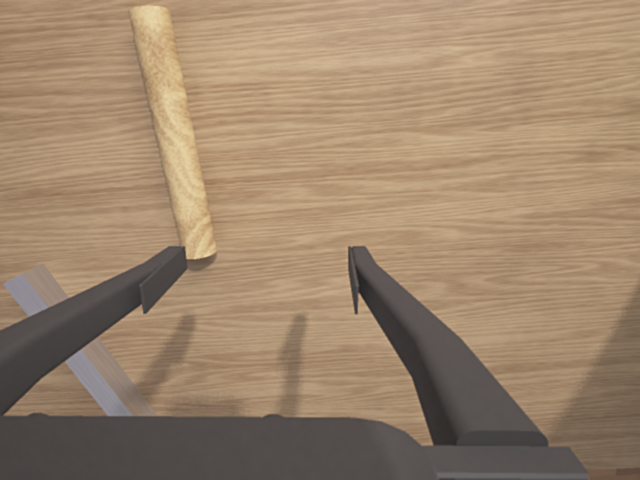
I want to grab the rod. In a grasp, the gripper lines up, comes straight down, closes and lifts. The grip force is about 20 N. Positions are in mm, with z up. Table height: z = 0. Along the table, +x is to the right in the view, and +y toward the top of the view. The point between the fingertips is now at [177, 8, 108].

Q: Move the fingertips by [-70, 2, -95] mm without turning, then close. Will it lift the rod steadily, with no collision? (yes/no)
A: yes

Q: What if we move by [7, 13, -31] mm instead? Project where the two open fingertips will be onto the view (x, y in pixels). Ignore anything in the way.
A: [219, 210] and [359, 210]

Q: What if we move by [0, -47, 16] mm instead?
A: [185, 375] and [347, 375]
